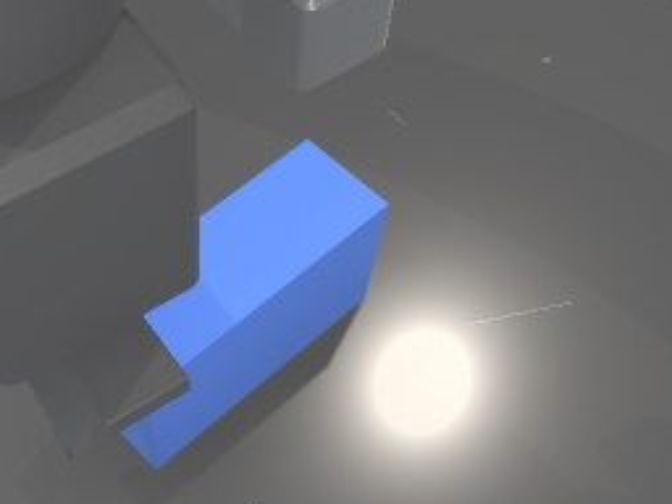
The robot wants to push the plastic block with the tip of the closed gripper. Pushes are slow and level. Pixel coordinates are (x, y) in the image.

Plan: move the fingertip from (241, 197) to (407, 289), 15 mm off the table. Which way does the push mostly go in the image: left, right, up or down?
right

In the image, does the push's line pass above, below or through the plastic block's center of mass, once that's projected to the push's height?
Above it

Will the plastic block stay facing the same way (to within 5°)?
No
